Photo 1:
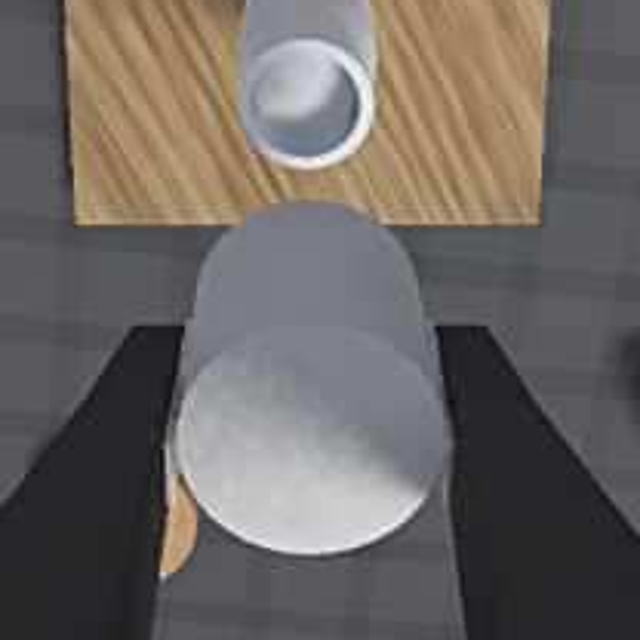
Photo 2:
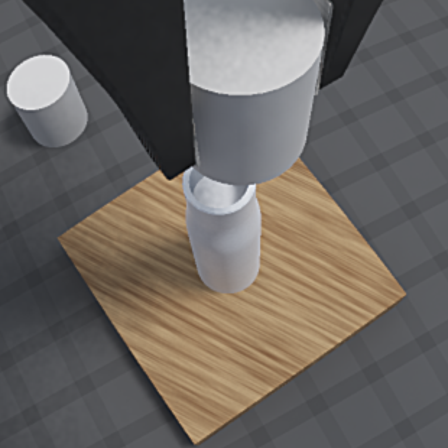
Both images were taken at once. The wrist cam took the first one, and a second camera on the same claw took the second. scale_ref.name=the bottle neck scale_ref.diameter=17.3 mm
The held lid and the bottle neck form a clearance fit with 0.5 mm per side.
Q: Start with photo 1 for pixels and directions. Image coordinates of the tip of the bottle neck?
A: [305, 105]
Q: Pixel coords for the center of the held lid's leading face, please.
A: [307, 302]
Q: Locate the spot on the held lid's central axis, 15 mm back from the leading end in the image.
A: [309, 368]
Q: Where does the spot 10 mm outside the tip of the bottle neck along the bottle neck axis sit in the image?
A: [305, 129]
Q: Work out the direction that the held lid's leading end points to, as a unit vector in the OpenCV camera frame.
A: [0.00, -0.34, 0.94]
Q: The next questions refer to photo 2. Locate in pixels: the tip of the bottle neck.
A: [219, 180]
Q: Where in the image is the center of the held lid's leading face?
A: [241, 128]
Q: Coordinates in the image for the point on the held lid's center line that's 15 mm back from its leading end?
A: [241, 81]
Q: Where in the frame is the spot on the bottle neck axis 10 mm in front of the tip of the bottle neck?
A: [216, 161]
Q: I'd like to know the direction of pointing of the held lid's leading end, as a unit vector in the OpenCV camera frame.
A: [-0.01, 0.20, 0.98]
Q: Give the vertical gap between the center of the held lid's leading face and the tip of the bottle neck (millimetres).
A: 38.7
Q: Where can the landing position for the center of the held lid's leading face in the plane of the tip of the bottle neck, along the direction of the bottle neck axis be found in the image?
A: [243, 210]
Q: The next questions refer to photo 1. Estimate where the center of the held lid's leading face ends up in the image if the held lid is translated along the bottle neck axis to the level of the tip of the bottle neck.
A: [308, 177]
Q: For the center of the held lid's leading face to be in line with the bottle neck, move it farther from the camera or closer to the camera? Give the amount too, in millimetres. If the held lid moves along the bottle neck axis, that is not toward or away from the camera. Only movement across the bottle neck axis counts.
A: 9.7 mm closer
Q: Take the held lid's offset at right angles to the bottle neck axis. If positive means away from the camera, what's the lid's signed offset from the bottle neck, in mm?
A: +9.7 mm
